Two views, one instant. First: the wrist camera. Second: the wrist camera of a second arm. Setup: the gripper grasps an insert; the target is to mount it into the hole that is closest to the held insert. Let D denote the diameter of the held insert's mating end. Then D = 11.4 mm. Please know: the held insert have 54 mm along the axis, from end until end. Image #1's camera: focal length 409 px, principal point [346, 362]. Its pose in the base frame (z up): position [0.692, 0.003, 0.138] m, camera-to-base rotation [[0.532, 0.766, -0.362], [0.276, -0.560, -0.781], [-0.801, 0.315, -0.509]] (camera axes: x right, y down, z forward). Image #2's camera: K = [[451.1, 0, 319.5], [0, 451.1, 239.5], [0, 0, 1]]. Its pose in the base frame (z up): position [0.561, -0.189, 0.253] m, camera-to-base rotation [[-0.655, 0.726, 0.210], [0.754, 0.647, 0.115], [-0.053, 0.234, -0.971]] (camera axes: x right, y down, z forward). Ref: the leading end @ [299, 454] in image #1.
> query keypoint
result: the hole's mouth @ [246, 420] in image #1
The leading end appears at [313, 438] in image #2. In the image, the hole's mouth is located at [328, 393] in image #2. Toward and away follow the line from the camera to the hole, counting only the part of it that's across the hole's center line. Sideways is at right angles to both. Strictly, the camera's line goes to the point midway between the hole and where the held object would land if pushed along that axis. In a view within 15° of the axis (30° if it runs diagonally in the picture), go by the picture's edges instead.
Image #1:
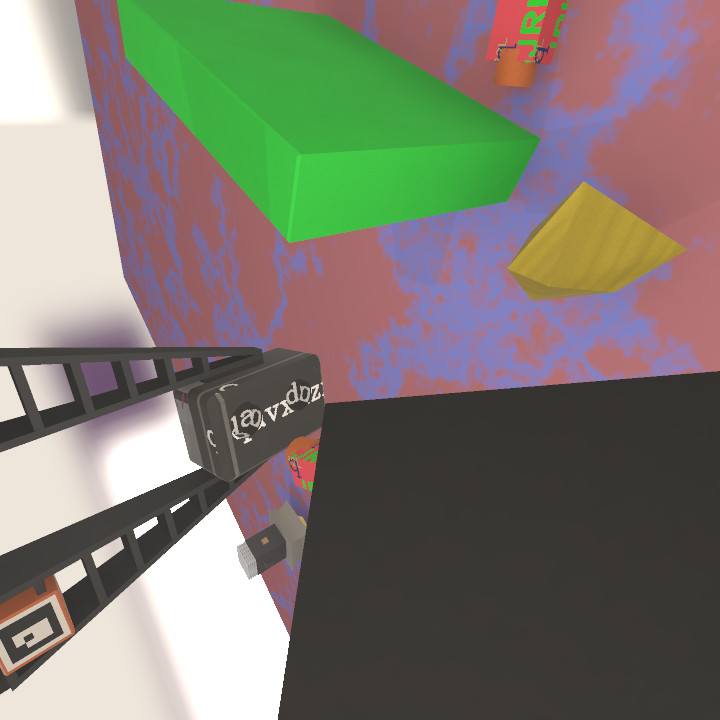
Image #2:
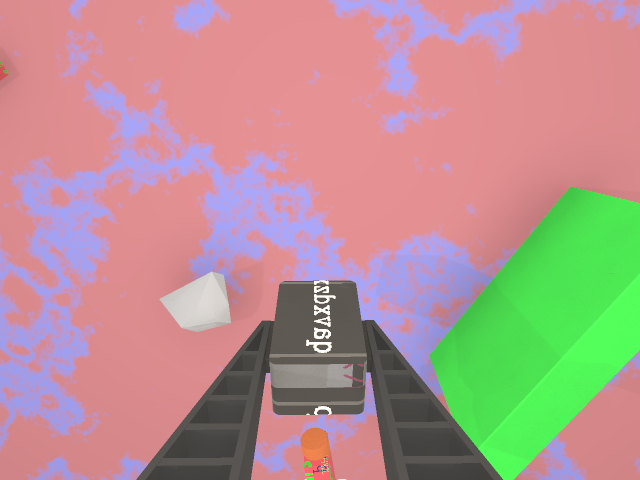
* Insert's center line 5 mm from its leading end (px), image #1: [309, 457]
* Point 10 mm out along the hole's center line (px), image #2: [328, 412]
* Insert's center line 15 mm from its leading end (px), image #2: [318, 463]
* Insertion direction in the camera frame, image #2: [0.00, -0.89, -0.45]
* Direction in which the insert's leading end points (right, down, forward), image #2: [-0.13, -0.89, -0.44]
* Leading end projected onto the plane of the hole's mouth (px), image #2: [313, 392]
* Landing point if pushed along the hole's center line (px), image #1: [251, 434]
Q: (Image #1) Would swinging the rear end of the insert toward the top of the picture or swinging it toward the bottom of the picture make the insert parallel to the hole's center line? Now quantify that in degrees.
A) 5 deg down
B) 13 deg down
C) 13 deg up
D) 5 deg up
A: A
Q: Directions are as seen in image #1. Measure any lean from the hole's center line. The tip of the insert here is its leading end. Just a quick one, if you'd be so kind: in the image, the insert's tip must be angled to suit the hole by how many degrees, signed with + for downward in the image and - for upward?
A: -5°
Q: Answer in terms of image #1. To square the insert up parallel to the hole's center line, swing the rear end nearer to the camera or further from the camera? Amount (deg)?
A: 5 deg further
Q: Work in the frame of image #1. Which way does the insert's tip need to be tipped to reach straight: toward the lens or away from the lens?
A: Toward the lens, by 5°.
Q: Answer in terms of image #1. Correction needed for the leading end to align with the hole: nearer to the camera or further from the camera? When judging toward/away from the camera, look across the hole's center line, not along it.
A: Nearer
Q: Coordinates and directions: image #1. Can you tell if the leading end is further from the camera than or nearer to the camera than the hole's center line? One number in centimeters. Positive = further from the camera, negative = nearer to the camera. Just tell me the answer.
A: 0.44
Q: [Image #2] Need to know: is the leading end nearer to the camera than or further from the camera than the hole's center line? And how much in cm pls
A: 0.06 cm further
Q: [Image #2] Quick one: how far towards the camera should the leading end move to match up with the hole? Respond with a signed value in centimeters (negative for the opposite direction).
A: 0.06
